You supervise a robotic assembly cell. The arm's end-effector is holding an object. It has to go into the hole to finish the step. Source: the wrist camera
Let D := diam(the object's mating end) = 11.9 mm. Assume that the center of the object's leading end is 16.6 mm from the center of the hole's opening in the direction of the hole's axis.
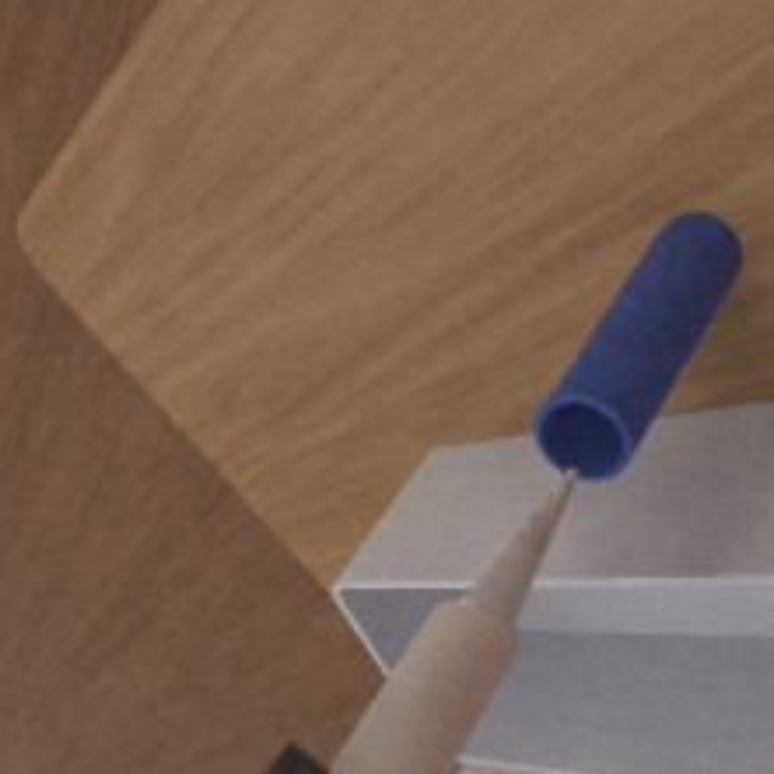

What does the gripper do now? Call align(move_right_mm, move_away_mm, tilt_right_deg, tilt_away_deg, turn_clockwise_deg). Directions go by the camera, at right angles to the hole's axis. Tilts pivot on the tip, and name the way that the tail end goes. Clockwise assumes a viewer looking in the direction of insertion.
align(-2.2, 8.0, 0, 0, 0)
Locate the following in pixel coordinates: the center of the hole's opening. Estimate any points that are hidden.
(581, 440)
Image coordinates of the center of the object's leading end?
(574, 472)
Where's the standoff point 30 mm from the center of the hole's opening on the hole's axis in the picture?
(523, 533)
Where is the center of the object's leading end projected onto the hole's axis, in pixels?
(550, 490)
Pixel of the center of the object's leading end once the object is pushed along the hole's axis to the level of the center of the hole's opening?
(605, 421)
